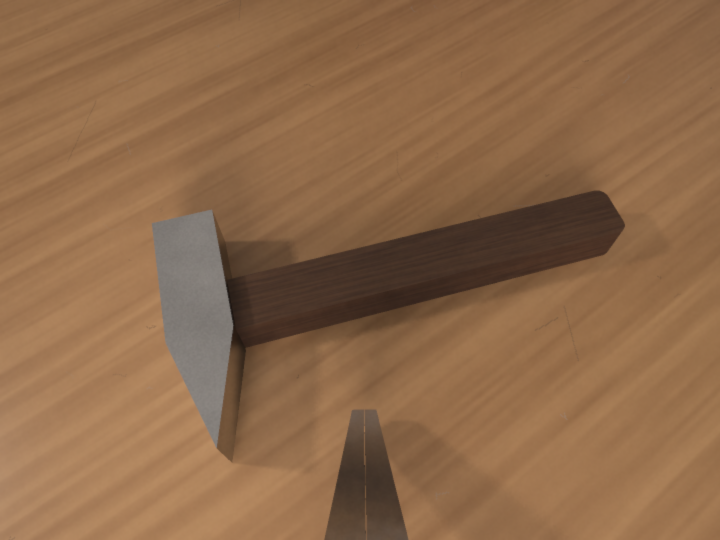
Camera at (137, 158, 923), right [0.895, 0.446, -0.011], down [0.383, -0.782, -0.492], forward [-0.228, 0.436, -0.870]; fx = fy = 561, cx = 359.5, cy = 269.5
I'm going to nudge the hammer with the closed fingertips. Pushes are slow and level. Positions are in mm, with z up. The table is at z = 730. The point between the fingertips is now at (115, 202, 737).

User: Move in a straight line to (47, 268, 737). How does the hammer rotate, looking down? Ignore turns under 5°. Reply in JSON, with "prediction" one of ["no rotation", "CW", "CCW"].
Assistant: {"prediction": "CCW"}

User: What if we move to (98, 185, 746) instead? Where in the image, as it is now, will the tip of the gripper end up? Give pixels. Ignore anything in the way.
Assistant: (291, 435)
